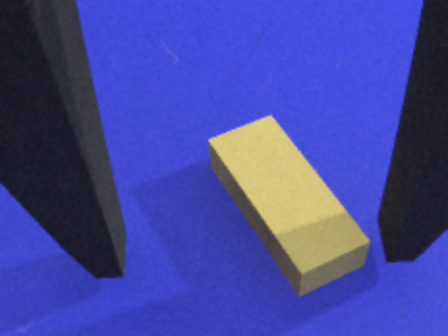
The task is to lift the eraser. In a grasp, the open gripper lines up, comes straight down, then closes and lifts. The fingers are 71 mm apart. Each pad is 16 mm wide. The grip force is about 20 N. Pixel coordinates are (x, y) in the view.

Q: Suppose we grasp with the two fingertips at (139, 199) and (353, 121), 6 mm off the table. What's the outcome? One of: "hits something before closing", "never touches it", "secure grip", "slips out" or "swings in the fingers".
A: secure grip
